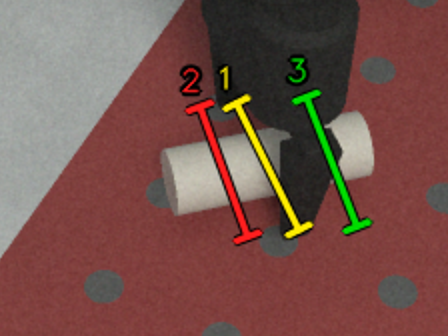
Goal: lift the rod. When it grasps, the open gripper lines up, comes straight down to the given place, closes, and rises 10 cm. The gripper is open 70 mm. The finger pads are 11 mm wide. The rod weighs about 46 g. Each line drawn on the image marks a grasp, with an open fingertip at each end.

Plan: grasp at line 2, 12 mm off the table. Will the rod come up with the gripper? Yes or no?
Yes
